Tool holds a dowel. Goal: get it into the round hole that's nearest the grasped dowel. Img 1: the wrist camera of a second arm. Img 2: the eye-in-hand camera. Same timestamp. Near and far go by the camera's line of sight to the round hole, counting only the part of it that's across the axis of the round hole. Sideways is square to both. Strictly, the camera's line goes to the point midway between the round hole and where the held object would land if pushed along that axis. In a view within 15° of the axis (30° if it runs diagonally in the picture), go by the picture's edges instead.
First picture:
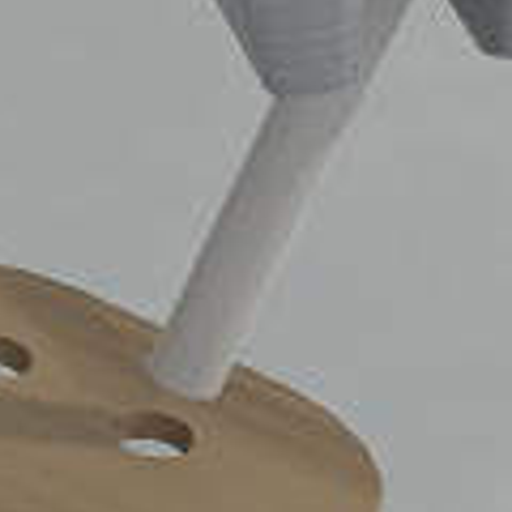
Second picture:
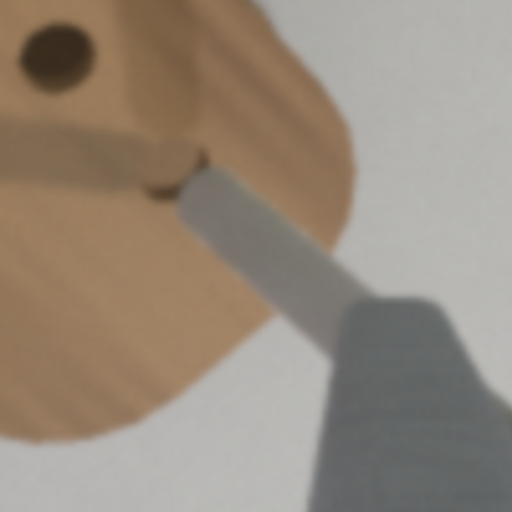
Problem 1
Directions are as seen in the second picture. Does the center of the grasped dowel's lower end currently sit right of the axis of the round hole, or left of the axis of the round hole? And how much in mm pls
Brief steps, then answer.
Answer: Leading end at (207, 198), round hole at (173, 170)
Gap along the axis ≈ 4.5 mm
Pushed straight in, it lands at (189, 167)
Its miss has a component of 15.5 px right
Scale that way ≈ 13.26 px/mm
Offset = 15.5 / 13.26 = 1.2 mm
=> 1.2 mm right
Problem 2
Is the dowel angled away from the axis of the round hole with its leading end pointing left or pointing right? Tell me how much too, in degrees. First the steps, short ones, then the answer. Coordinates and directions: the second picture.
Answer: Leading end at (207, 198)
10 mm back along its center line: (286, 268)
If it were straight, that would be at (252, 276)
The difference has a component of 33.8 px right
At about 14.89 px/mm, that's 33.8 / 14.89 = 2.3 mm
Its rear end leans asin(2.3 / 10) = 13° that way, so its leading end points left
=> 13° left
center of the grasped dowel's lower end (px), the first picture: (182, 377)
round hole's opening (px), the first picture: (153, 434)
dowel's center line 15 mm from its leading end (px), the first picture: (272, 191)
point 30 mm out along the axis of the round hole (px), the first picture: (229, 47)
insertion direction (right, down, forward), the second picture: [-0.18, -0.37, 0.91]
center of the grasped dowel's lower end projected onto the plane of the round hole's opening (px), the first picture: (171, 433)
